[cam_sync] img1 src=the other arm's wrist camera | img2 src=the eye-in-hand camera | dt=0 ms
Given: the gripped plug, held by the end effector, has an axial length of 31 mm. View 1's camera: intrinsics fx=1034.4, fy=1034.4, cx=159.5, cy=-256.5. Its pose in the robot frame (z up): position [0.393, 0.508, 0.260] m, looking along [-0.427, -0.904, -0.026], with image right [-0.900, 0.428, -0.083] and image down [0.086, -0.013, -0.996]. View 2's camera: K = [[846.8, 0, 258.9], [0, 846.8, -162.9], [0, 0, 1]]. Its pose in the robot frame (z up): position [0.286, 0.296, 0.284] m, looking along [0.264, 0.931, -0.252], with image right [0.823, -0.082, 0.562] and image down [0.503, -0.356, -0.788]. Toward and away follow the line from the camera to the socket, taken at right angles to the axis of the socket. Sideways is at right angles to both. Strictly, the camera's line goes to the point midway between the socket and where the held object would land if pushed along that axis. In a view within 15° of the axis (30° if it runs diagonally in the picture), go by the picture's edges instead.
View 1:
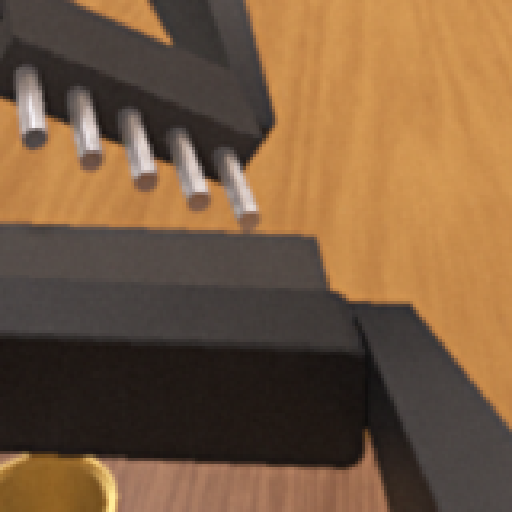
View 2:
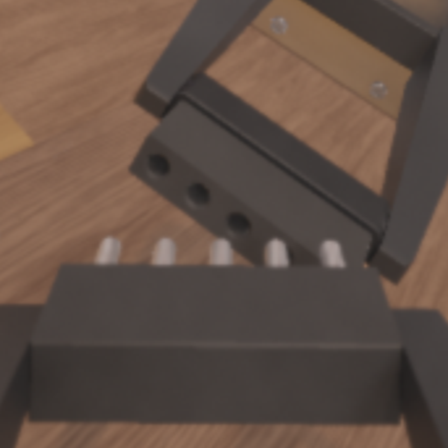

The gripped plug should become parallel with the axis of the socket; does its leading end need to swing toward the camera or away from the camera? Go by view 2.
toward

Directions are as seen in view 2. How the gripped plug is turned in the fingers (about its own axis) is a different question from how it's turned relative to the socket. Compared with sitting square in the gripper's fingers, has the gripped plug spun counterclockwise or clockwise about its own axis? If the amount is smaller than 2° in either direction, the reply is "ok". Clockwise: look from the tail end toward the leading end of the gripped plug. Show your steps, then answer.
Across its leading end, its midline runs from (99, 248) to (340, 251)
Square in the fingers, that would run from (99, 248) to (340, 251)
So it's rolled about 0°
So: ok

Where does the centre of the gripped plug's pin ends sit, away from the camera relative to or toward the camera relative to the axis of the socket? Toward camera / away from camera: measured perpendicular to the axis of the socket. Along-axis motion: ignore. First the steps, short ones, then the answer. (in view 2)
View 2: leading end at (220, 250), socket at (237, 226)
View 1: leading end at (146, 181), socket at (138, 263)
Let g be the gap along the axis, d the offset away from view 2's camera, and s the offset to the right in view 2
s ≈ -0.4 mm
In view 2 it looks 4.0 mm out along the axis: 0.59 g + 0.81 d = 4.0
In view 1 it looks 9.2 mm out along the axis: 0.46 g - 0.89 d - 0.04 s = 9.2
Solving: g = 12.3 mm, d = -4.0 mm
So: toward

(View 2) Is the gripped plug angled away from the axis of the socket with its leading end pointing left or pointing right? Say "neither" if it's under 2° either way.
left

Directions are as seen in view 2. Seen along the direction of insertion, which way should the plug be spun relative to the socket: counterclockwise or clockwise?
It should be spun clockwise.

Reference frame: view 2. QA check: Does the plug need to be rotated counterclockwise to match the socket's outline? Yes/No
No

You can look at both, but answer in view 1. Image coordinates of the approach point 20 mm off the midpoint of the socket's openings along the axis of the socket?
(144, 185)

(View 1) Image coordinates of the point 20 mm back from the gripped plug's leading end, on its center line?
(119, 87)

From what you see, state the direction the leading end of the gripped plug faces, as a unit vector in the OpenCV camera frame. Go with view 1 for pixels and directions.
[0.21, 0.28, -0.94]

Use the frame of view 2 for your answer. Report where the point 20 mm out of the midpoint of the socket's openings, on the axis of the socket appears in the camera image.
(190, 304)

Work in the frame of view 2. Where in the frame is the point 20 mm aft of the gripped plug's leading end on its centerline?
(218, 329)

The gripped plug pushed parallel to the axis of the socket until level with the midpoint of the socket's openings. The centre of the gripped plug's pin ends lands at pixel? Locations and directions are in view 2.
(247, 206)

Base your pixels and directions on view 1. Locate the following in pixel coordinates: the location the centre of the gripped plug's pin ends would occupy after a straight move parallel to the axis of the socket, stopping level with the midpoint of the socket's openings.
(142, 229)
